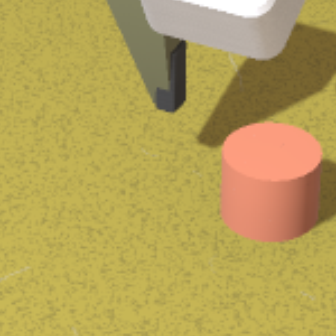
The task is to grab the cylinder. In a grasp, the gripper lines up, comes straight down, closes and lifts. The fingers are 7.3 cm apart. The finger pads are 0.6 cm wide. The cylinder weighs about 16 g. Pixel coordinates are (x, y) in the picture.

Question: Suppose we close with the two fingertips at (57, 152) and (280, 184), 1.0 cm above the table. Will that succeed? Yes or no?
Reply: No
